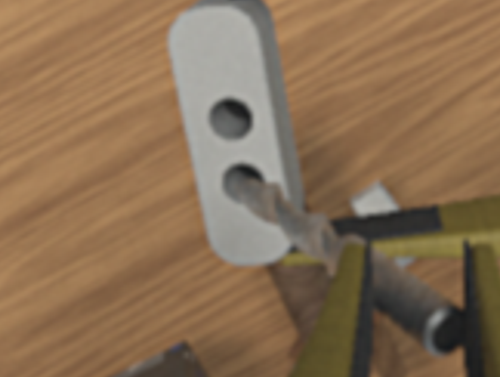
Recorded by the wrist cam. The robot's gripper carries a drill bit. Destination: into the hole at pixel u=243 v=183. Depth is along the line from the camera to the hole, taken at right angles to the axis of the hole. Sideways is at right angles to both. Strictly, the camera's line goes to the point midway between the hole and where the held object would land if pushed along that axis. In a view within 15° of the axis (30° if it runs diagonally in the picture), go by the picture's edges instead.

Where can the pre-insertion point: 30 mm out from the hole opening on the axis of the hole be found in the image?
(216, 239)

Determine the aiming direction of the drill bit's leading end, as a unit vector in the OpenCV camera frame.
[-0.51, -0.28, 0.81]

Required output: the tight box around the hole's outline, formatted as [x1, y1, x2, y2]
[221, 162, 265, 204]

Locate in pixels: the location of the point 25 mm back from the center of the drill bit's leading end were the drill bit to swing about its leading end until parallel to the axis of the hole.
(228, 243)

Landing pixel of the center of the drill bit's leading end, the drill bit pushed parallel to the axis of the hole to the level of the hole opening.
(275, 137)

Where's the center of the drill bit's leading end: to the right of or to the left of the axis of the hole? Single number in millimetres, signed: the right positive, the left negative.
2.0

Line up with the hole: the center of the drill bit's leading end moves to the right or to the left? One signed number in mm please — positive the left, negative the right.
2.0

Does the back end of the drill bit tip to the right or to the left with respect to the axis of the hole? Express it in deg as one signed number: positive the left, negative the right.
-28

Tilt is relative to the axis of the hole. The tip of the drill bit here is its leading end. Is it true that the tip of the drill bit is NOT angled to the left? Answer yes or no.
no

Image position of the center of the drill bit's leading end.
(252, 188)

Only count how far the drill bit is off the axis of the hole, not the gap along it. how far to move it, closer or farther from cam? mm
farther, 12.3 mm

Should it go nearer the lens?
No

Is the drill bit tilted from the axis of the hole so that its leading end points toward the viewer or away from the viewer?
Away

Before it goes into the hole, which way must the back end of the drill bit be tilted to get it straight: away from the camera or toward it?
The back end must be tilted 16° away from the camera.

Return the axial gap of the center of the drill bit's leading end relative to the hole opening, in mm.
30.7
